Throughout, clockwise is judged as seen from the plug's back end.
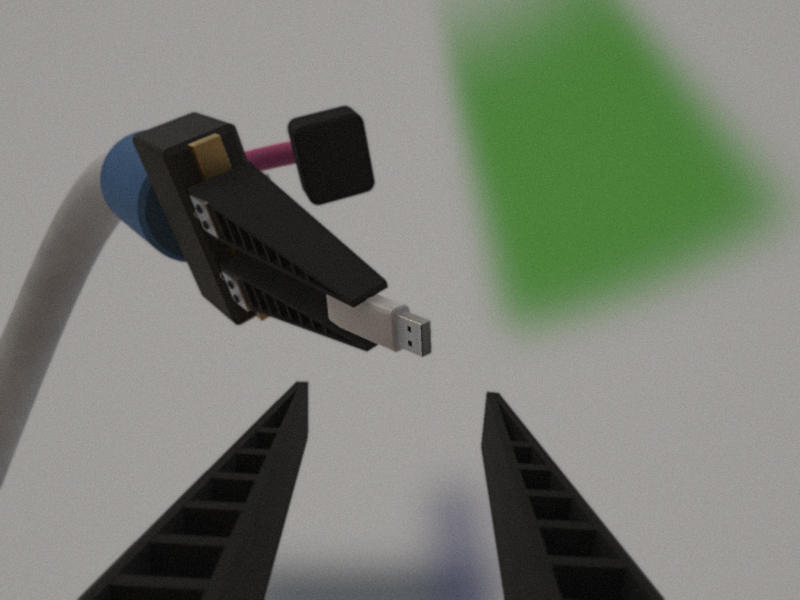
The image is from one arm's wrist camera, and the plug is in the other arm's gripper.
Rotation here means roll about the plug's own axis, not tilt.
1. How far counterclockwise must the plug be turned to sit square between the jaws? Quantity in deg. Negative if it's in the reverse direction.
-14
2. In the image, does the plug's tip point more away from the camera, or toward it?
Toward
